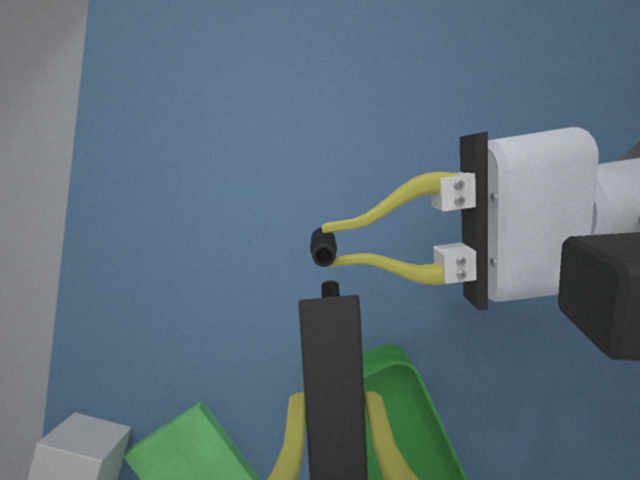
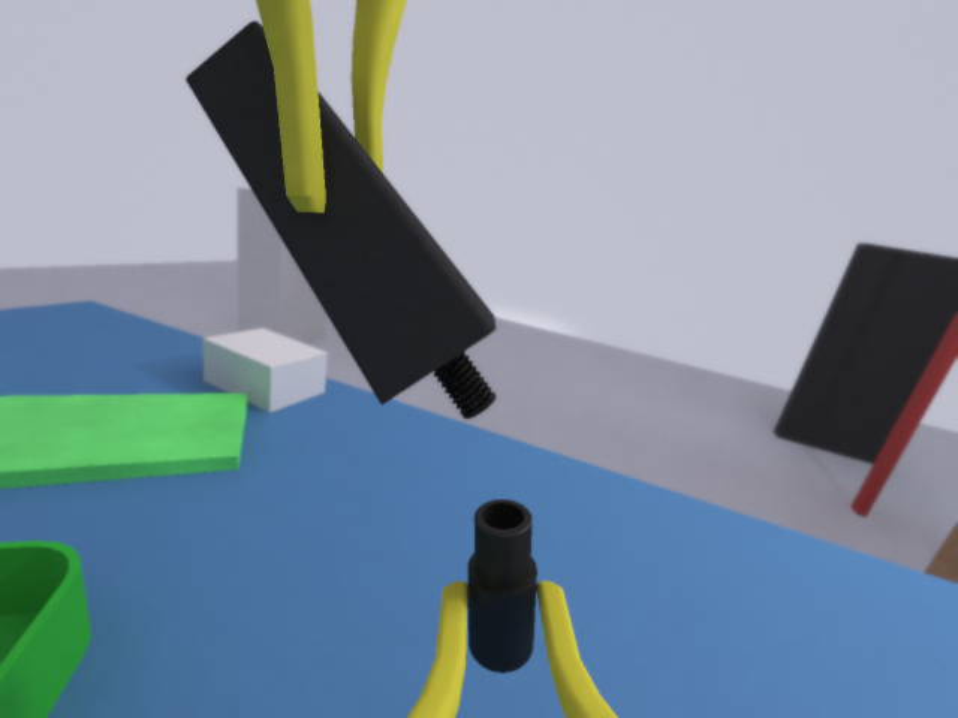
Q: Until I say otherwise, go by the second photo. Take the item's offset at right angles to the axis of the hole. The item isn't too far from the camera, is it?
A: No, it isn't.
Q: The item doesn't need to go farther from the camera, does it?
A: Yes, it does.
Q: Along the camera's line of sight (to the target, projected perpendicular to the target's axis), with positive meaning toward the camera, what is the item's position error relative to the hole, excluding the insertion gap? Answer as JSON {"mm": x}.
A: {"mm": 1.6}
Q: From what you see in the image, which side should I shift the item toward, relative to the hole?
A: The right
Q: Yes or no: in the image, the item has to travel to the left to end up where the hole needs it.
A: No
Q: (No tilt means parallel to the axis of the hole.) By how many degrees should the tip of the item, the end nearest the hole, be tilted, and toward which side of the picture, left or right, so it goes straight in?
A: 33.9° to the left
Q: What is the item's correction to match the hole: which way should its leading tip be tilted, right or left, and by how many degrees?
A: Left, 33.9 degrees
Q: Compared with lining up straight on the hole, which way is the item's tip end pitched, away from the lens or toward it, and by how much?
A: Toward the lens, 3.4°
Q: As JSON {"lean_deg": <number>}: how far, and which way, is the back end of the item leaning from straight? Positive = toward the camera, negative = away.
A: {"lean_deg": -3.4}
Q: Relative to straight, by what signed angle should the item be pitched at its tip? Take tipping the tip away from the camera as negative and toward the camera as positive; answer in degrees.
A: -3.4°
